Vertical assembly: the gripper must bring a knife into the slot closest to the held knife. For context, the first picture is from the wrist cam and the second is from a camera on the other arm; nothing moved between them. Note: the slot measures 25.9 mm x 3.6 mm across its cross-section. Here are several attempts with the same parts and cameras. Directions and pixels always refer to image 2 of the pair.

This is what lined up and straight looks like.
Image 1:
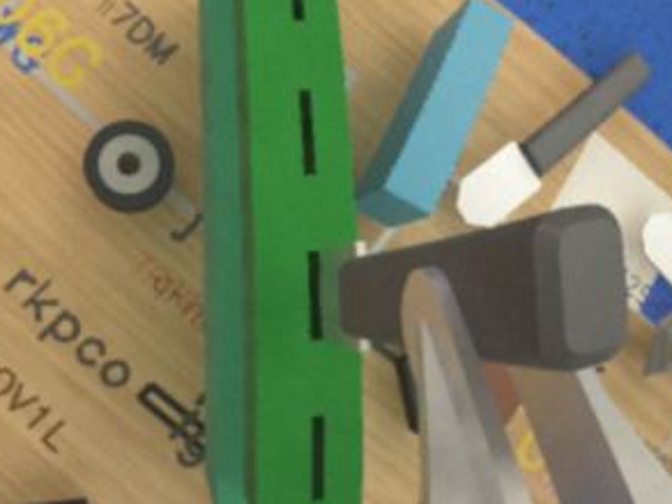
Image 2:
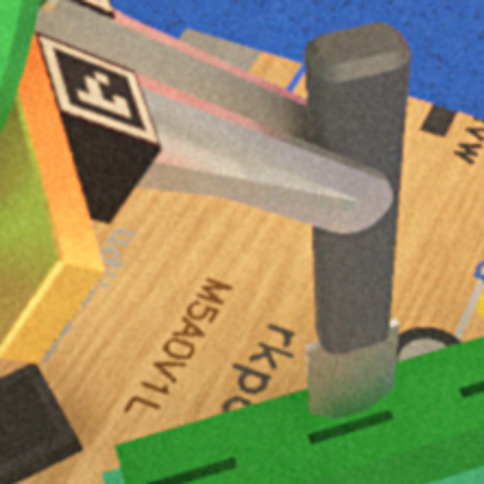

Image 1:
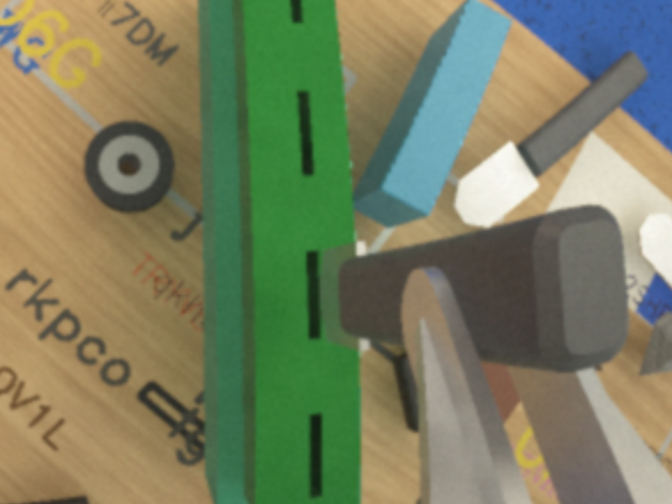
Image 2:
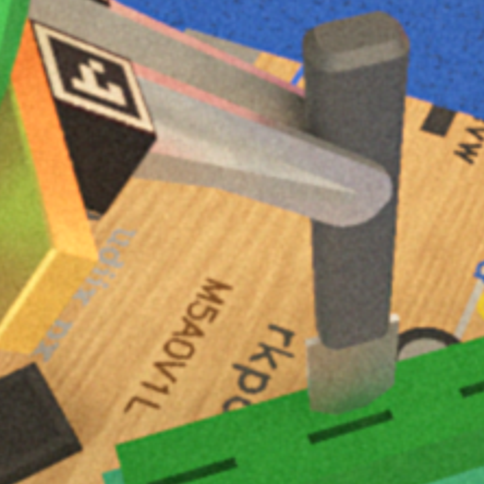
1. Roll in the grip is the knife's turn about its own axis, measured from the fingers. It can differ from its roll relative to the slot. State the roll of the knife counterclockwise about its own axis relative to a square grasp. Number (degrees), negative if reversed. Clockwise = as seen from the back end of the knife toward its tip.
0
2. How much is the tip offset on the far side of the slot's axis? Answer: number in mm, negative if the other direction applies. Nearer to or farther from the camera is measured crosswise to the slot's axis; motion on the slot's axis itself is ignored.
-0.1
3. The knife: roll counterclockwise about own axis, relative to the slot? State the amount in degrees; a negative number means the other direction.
0
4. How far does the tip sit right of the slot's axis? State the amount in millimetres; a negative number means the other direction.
0.0
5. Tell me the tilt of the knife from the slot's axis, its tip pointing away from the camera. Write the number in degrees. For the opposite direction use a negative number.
0
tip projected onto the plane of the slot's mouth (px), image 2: [350, 427]
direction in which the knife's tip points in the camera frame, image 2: [-0.02, 0.48, 0.88]
